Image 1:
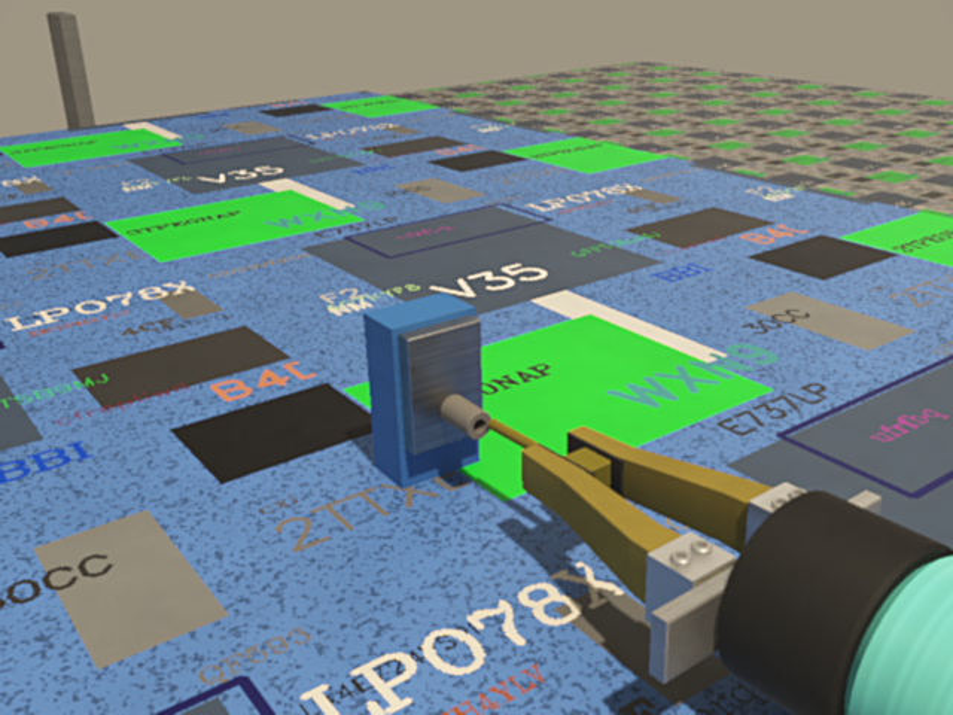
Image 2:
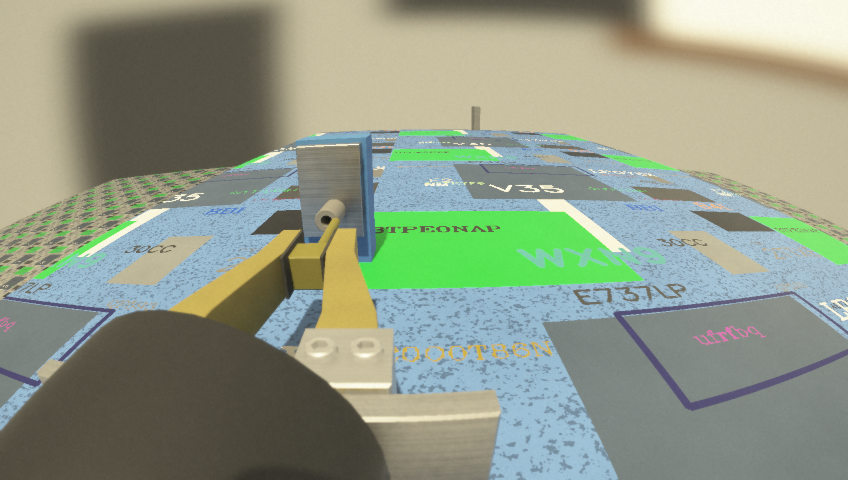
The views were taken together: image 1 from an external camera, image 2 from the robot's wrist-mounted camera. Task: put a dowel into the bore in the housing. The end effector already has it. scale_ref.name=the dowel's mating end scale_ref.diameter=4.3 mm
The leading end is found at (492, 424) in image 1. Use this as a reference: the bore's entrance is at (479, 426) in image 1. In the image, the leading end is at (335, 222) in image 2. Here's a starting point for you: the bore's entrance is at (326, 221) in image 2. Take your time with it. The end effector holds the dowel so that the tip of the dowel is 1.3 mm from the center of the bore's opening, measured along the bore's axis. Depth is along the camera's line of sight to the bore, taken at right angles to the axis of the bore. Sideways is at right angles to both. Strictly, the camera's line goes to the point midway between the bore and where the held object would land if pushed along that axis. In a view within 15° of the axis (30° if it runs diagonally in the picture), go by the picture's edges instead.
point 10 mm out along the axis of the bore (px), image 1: (495, 436)
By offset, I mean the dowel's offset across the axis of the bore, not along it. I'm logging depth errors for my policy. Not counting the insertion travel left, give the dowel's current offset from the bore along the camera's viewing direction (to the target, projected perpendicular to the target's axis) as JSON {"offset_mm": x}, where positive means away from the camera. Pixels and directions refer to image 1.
{"offset_mm": 3.6}
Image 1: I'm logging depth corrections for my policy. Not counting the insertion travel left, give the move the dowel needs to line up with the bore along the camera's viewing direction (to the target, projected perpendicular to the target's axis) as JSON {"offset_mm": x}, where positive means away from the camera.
{"offset_mm": -3.6}
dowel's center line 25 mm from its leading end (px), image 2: (325, 240)
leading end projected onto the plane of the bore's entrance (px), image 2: (336, 221)
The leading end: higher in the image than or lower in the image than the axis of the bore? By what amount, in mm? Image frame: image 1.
3.1 mm higher
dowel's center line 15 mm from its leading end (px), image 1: (517, 438)
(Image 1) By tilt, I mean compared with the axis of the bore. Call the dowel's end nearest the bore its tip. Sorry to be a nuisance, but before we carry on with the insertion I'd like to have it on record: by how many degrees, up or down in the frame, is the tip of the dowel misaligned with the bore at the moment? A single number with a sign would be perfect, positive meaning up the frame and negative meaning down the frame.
-3°
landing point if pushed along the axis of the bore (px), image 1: (490, 422)
